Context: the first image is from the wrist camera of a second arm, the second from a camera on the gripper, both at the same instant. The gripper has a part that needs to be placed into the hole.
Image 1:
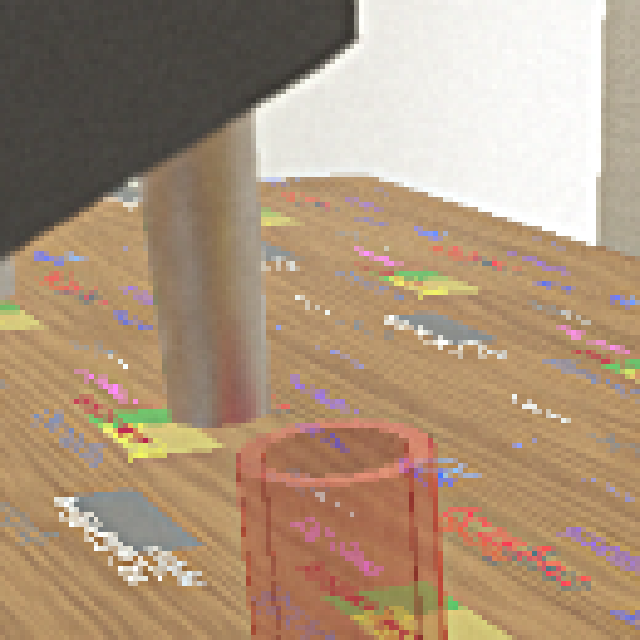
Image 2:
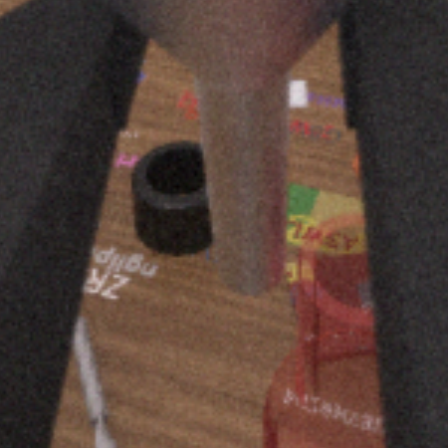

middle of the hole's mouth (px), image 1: (334, 451)
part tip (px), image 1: (220, 412)
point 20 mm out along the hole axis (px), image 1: (318, 220)
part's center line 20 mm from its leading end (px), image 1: (199, 192)
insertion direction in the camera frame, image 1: [0.04, 0.96, 0.28]
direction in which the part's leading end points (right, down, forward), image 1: [0.05, 0.96, 0.27]
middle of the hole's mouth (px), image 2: (361, 265)
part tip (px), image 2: (251, 264)
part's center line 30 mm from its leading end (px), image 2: (242, 82)
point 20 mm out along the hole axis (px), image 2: (367, 149)
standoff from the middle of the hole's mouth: 1 mm
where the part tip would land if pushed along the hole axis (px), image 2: (251, 268)
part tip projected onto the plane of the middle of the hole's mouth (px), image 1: (221, 421)
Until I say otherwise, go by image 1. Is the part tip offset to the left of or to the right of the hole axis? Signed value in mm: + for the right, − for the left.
-10
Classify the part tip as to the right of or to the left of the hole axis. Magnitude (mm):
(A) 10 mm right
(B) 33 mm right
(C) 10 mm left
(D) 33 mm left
C
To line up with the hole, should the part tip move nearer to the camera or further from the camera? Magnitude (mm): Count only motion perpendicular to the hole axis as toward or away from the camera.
nearer, 11 mm
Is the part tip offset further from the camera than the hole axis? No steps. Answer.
yes
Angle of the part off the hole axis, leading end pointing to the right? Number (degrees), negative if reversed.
1
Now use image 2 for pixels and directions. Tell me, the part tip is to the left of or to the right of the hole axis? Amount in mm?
left, 15 mm
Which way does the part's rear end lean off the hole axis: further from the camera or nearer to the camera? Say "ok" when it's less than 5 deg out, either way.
ok
